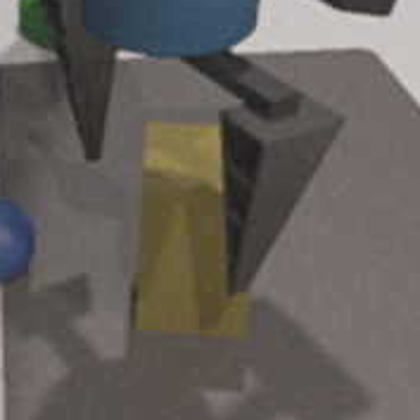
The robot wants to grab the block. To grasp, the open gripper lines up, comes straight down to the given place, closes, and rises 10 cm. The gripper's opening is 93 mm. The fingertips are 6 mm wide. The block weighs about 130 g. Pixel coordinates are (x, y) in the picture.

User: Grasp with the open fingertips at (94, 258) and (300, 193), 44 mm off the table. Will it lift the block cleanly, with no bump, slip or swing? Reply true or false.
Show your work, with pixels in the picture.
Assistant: Way in: clear.
The fingers overlap it by 25 mm from their tips.
Width at the pads: 53 mm
Once gripped, the pads press on it about 10° from head-on.
Weight: about 130 g
Center of mass: (196, 229), 11 mm horizontally from the middle of where it's gripped
The pads can hold that.
Answer: true
